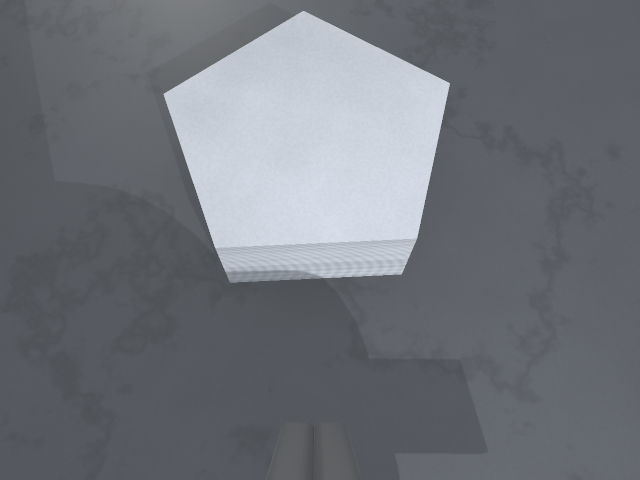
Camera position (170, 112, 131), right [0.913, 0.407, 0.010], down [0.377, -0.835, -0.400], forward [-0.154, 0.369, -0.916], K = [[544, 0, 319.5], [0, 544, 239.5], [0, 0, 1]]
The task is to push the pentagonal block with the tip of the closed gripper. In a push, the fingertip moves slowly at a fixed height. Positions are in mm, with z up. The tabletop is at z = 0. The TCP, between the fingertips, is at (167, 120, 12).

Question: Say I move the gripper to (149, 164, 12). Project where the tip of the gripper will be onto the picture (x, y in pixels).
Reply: (322, 225)

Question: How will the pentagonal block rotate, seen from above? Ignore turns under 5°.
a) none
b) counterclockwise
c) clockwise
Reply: a
